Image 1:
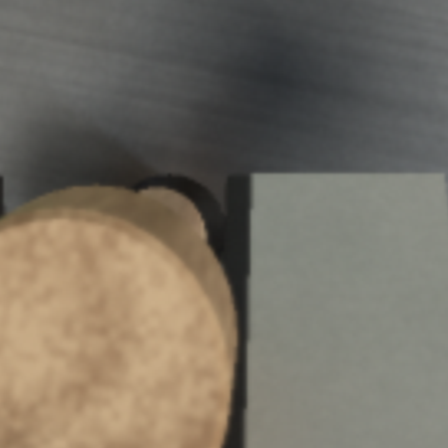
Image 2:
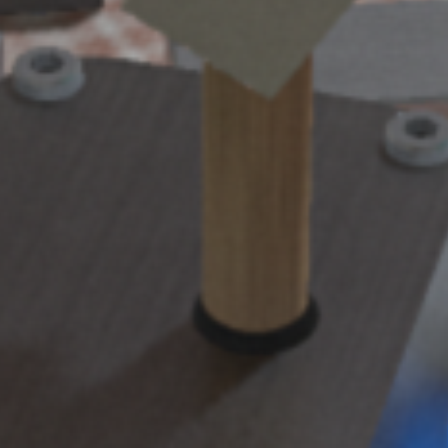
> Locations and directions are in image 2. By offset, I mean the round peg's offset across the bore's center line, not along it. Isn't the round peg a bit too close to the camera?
Yes
